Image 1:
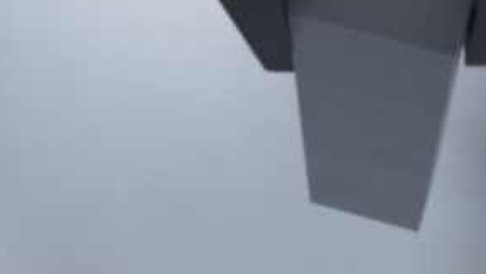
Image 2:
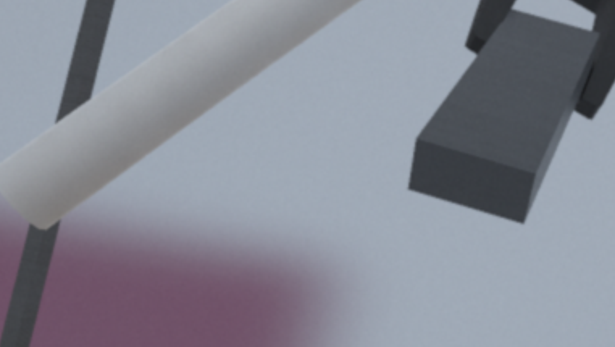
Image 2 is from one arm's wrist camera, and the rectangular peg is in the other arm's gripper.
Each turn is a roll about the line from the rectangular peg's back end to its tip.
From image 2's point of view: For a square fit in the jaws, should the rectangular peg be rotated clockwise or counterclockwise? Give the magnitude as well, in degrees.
17 deg clockwise

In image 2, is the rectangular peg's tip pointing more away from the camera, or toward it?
Toward
